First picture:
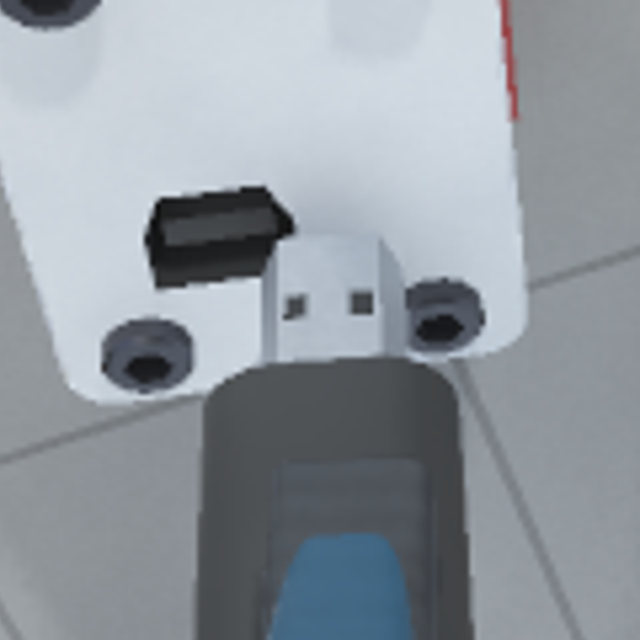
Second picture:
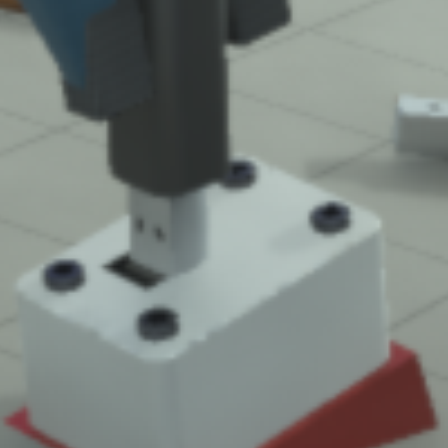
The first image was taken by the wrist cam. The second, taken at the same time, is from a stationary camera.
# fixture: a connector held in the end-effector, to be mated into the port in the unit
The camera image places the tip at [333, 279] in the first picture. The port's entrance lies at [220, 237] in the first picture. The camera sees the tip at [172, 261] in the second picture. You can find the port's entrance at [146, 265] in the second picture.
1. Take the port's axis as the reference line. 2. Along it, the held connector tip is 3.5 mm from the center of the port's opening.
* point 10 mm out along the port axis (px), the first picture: [228, 376]
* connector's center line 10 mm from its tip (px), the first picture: [334, 409]
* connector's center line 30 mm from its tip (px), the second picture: [165, 41]
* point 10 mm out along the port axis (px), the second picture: [139, 198]
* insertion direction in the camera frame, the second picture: [0.07, 0.92, 0.38]
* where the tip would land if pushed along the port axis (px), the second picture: [174, 285]
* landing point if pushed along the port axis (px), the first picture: [328, 232]
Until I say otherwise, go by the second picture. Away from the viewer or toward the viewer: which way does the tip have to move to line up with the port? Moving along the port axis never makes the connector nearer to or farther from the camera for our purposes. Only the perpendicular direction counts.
away
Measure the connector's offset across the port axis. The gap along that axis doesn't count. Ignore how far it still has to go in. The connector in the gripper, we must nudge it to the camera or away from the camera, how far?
Away from the camera, 5.2 mm.
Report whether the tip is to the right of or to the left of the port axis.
right
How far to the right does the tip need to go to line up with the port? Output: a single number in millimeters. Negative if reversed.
-3.4
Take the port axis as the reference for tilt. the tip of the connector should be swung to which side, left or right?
right
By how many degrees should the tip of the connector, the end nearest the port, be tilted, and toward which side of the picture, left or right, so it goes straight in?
3° to the right
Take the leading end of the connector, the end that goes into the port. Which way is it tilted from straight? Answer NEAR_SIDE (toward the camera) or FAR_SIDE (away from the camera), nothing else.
NEAR_SIDE
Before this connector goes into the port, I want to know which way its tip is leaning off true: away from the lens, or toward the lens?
Toward the lens
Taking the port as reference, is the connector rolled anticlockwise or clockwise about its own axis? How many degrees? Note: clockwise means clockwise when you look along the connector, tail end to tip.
clockwise, 2°
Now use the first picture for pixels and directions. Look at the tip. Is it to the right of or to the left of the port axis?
right
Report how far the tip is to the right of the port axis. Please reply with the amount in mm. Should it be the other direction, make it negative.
+6.2
